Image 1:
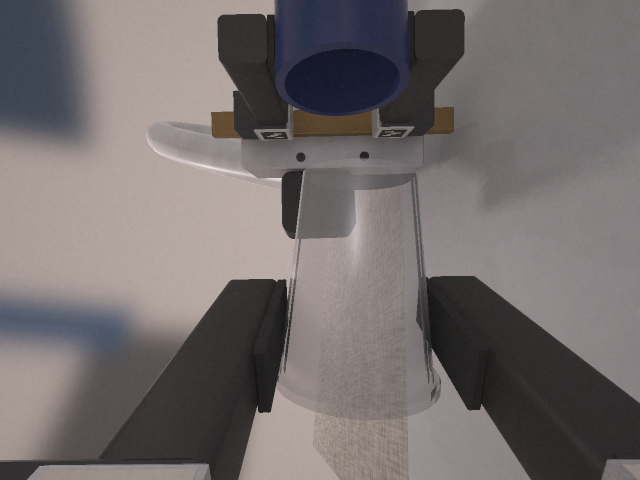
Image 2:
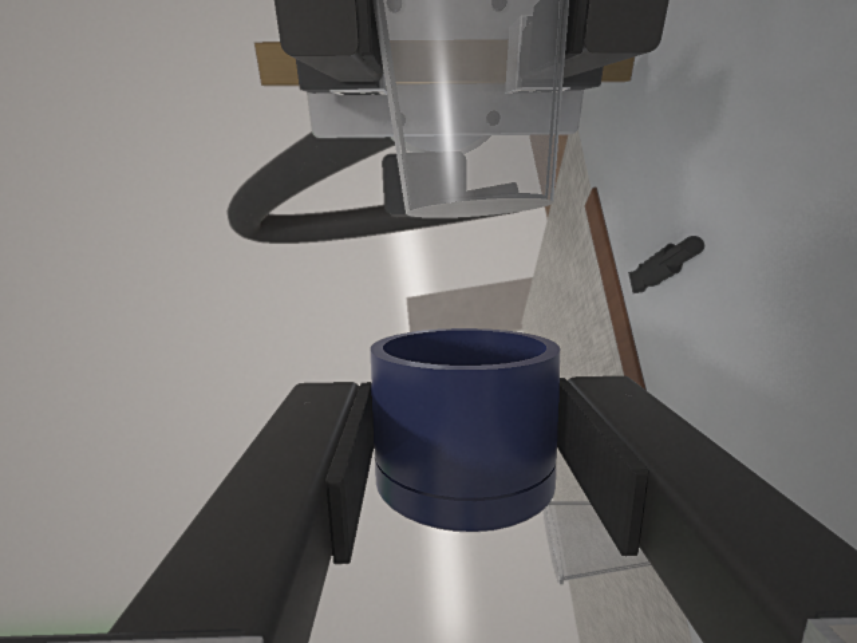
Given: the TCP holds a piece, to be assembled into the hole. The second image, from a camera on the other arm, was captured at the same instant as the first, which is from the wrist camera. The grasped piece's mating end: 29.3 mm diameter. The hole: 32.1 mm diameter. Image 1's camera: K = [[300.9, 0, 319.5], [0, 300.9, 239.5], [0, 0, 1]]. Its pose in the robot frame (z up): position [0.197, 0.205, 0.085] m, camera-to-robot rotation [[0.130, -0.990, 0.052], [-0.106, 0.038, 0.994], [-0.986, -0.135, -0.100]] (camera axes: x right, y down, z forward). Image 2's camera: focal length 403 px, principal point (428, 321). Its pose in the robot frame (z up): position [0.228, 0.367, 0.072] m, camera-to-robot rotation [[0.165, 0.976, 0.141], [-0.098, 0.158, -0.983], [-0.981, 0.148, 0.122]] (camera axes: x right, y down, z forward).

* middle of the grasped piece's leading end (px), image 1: (358, 175)
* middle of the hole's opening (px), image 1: (341, 86)
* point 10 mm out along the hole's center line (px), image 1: (342, 121)
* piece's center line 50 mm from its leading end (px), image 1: (354, 369)
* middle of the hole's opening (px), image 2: (463, 344)
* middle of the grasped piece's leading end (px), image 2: (478, 209)
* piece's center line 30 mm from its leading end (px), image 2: (471, 47)
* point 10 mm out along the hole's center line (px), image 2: (463, 294)
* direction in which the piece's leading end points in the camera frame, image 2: [0.06, 0.99, 0.16]
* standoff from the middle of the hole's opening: 27 mm
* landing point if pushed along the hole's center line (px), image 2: (477, 338)
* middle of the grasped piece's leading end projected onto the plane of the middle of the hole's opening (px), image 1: (356, 75)
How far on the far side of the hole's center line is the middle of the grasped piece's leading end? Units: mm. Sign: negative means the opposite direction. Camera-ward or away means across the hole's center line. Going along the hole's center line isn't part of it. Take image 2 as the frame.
+6
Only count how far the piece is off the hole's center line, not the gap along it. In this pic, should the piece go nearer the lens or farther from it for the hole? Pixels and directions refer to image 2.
Nearer
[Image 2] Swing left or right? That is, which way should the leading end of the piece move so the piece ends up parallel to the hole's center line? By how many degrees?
left, 2°
